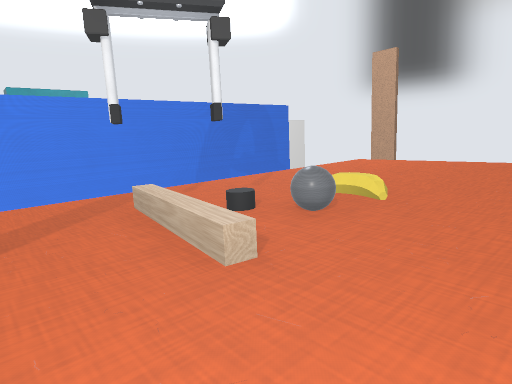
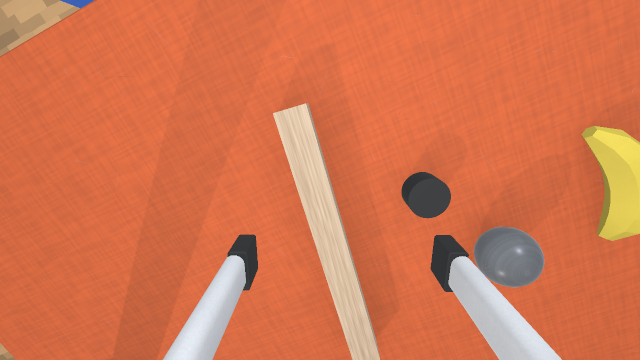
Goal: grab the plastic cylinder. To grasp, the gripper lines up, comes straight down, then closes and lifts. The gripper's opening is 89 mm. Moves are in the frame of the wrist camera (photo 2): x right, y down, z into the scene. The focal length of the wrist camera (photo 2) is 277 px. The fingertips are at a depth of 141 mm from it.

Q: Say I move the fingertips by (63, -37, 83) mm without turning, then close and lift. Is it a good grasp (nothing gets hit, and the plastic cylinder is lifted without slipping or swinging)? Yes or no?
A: Yes
